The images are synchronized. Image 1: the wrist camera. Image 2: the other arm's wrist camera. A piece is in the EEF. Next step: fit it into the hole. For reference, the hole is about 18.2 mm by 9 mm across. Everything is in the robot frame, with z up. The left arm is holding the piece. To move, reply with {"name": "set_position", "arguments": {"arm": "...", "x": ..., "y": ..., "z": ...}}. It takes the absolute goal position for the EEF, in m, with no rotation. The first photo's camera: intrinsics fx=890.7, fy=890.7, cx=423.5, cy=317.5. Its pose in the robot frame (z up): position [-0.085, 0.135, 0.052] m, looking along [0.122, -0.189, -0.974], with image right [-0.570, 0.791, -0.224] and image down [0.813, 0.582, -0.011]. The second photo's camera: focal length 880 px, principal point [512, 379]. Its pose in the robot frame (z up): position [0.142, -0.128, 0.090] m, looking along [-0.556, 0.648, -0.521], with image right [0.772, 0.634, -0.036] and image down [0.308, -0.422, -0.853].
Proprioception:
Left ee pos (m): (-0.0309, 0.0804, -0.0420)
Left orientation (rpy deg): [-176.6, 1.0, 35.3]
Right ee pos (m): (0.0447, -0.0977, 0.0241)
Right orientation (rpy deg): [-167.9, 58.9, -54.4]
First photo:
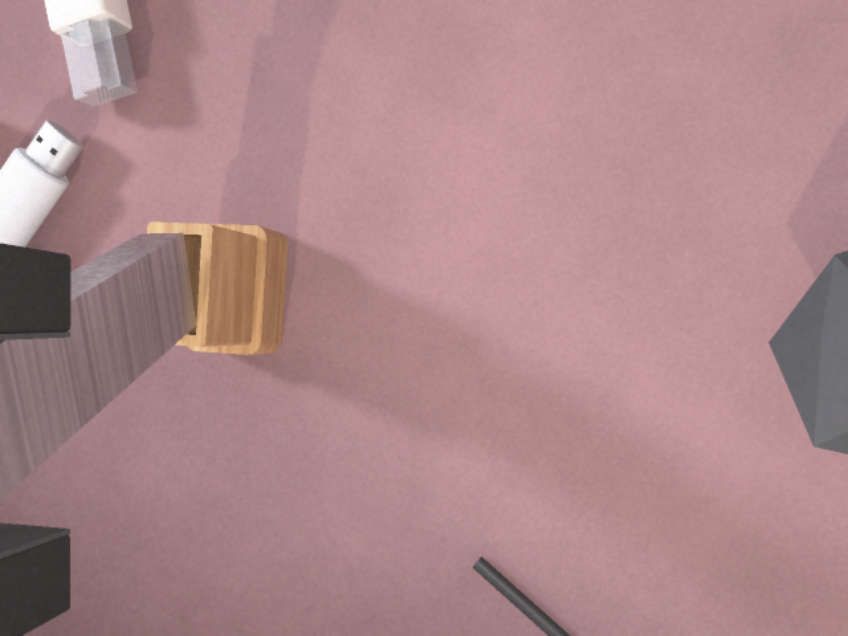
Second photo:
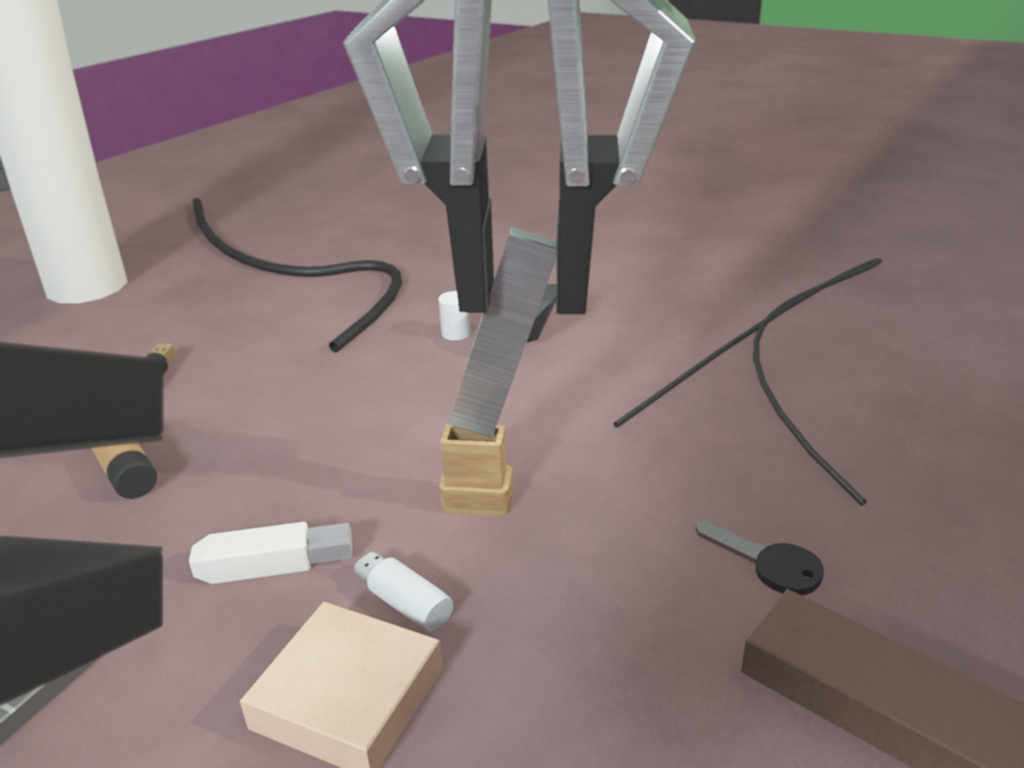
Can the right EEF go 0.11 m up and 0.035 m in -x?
{"name": "set_position", "arguments": {"arm": "right", "x": 0.0097, "y": -0.0977, "z": 0.1341}}
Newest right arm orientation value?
[-167.9, 58.9, -54.4]
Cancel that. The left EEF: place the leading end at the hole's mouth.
{"name": "set_position", "arguments": {"arm": "left", "x": -0.0301, "y": 0.0804, "z": -0.0451}}
